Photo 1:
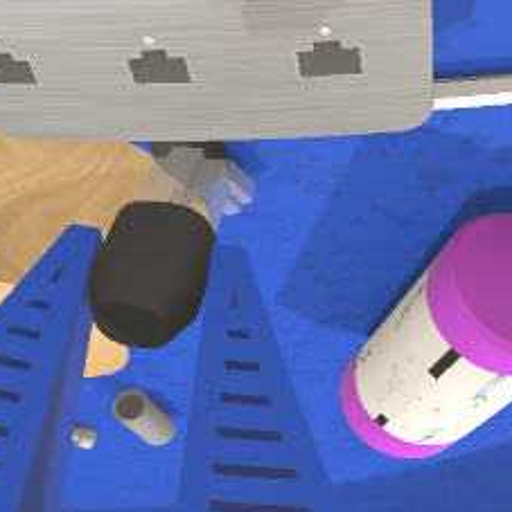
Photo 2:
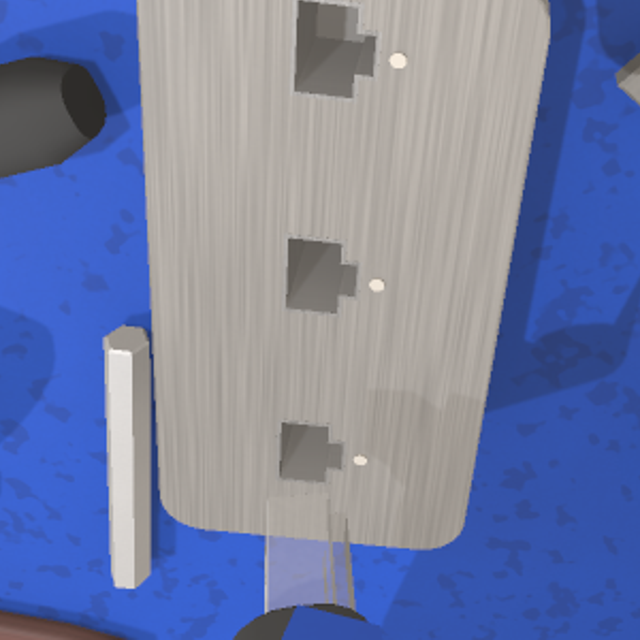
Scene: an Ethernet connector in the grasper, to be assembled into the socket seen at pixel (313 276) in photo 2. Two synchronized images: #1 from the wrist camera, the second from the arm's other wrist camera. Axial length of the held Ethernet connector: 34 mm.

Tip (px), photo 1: [193, 172]
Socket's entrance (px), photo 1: [159, 70]
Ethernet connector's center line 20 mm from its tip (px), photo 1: [158, 256]
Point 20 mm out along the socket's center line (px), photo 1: [139, 145]
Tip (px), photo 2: [295, 531]
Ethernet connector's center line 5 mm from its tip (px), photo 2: [297, 568]
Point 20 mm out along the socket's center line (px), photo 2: [282, 388]
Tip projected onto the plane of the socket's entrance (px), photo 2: [336, 347]
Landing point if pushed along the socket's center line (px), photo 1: [215, 54]

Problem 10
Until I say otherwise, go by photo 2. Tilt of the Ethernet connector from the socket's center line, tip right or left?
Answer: Left

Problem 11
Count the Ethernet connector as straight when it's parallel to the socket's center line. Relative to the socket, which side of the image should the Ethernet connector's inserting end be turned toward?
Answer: Right

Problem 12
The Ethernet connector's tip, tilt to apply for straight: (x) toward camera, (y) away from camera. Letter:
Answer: x

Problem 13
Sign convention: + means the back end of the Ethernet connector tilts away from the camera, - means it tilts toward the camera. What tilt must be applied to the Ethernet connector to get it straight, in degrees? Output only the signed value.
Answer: +6

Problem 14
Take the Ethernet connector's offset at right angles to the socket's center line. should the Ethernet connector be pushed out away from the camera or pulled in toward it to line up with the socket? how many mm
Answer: pulled in toward the camera, 11.5 mm

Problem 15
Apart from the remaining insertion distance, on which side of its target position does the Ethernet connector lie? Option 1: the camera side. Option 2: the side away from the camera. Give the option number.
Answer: 2

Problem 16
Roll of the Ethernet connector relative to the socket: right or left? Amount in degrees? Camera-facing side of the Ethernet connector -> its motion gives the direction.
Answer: 0 deg

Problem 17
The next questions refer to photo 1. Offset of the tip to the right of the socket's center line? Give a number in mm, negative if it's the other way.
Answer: 10.0

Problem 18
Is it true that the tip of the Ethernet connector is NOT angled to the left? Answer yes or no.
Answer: yes

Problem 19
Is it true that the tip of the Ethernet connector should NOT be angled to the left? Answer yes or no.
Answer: no
